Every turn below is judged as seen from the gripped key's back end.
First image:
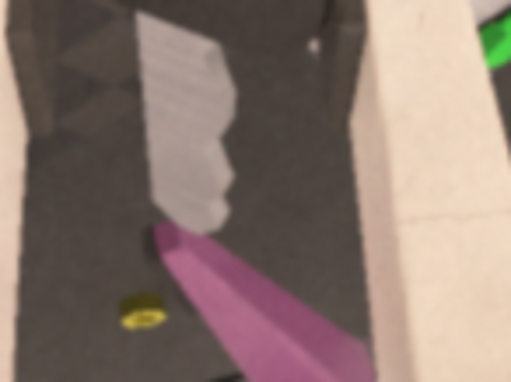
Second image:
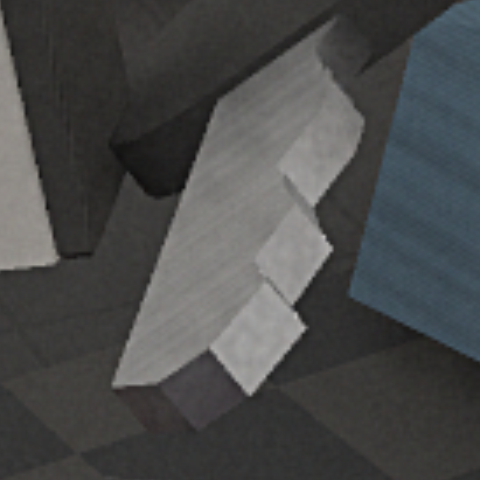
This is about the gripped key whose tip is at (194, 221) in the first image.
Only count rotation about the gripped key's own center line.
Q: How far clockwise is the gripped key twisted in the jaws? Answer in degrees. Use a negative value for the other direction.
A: 28
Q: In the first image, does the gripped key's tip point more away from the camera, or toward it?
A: Away
